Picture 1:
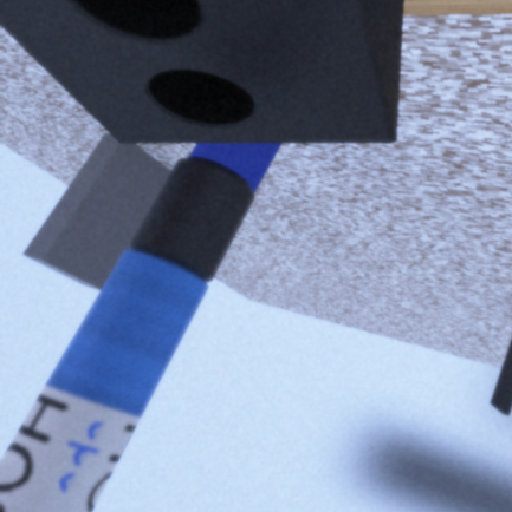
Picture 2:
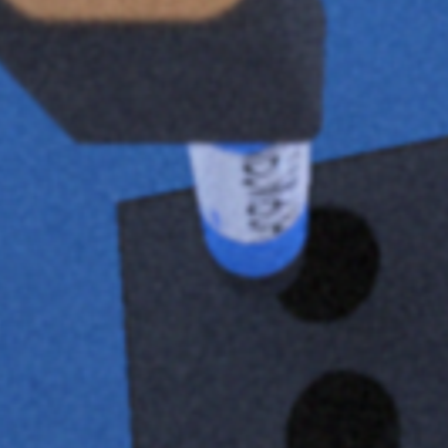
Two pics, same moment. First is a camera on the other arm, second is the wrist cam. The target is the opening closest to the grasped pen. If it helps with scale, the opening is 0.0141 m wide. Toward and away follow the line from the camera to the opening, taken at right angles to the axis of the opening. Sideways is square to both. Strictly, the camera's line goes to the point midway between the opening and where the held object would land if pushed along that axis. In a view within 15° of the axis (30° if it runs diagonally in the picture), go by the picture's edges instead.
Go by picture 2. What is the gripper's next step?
Swing the grasped pen's rear end 10° toward the bottom of the picture and 15° away from the viewer, pivoting on its leading end. Shift the grasped pen 2.7 mm toward the top of the picture and 3.3 mm toward the viewer. Then push it straight in.
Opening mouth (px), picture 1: (202, 101)
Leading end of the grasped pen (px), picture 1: (219, 175)
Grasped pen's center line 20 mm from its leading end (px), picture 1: (144, 310)
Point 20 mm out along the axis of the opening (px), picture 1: (178, 230)
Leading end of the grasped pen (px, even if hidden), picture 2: (257, 252)
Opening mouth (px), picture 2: (322, 263)
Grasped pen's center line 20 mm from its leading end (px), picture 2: (254, 214)
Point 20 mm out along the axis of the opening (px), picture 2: (269, 231)
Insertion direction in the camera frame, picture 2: [0.21, 0.36, 0.91]
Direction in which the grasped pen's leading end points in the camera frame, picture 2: [-0.10, 0.38, 0.92]
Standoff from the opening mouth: 11.9 mm
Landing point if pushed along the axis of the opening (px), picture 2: (289, 270)
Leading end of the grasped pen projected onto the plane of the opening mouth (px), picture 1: (232, 100)
